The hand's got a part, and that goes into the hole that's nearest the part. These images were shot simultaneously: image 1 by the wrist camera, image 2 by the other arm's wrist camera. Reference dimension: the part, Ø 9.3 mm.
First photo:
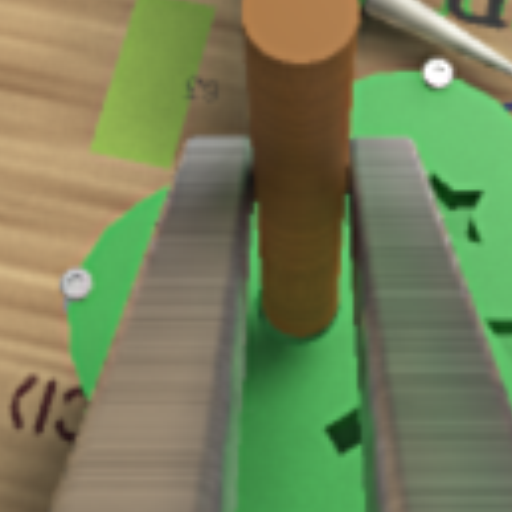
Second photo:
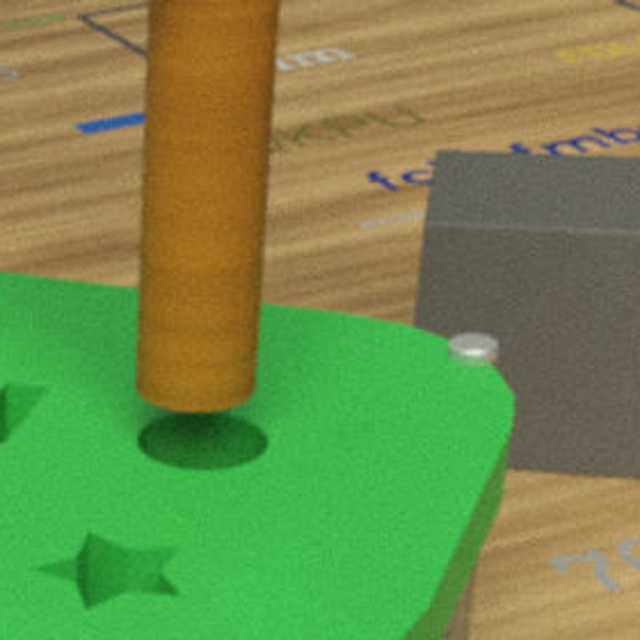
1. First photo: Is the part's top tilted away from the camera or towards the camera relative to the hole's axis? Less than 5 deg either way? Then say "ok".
ok
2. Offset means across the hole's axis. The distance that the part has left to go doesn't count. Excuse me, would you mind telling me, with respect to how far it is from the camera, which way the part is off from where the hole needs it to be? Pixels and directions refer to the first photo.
Too near the camera
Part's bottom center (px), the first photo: (300, 298)
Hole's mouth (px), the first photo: (297, 303)
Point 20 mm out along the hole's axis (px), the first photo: (297, 253)
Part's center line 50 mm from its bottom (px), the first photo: (300, 146)
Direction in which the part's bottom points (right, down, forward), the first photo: [0.00, 0.47, 0.88]
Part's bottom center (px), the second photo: (194, 385)
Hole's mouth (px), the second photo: (202, 440)
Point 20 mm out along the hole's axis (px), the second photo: (214, 201)
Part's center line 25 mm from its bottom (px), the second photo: (210, 73)
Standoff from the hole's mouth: 4.6 mm
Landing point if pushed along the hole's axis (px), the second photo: (192, 438)
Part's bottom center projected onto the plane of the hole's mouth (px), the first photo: (300, 309)
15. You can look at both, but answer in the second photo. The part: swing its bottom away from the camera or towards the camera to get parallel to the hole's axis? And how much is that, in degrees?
0 deg
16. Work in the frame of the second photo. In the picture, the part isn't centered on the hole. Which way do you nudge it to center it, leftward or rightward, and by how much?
Rightward, 0.8 mm
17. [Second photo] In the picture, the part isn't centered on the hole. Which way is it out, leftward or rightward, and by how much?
Leftward, 0.8 mm
